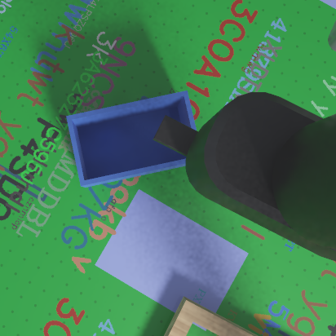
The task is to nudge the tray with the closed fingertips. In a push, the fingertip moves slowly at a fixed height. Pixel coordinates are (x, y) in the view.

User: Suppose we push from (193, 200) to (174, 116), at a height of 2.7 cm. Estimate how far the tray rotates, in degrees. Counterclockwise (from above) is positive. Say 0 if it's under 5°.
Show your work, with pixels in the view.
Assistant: In the view, it goes mostly up.
The center of mass is at (133, 142).
The push's line passes right of the center of mass.
Pushing up, right of the center of mass, turns it counterclockwise.
Answer: 41
